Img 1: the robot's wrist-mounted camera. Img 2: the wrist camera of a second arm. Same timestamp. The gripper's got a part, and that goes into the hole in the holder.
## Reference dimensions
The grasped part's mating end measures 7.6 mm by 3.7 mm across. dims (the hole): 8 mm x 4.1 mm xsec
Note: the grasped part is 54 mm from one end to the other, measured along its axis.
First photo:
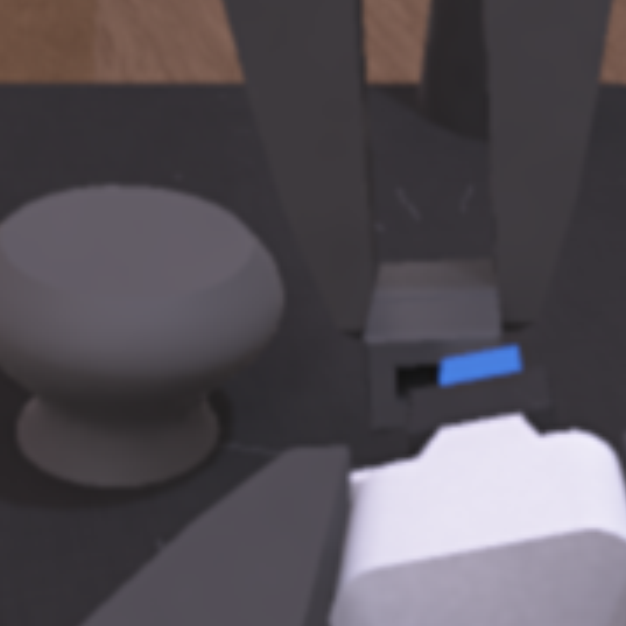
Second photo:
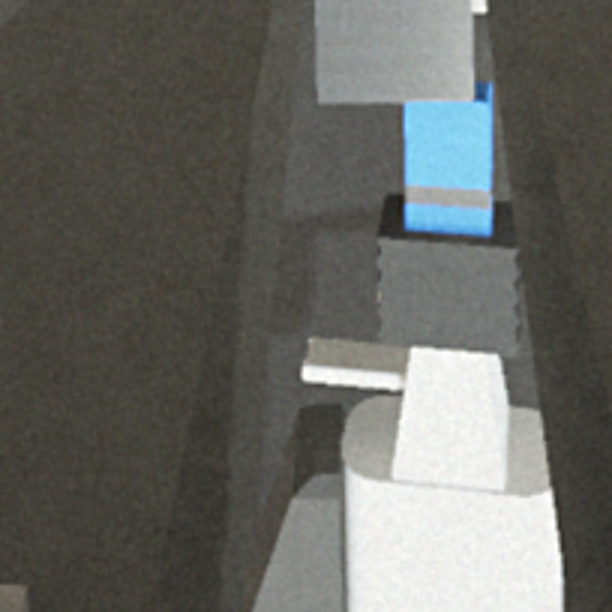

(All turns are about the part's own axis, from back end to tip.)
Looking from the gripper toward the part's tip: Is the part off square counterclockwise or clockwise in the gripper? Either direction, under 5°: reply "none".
Counterclockwise

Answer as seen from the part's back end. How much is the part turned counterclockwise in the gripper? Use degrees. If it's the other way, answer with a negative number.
8

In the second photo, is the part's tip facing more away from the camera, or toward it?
Toward

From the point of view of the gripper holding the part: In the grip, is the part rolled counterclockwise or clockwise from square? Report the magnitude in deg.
8° counterclockwise

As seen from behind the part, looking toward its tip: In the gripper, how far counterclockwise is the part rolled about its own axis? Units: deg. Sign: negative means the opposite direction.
8
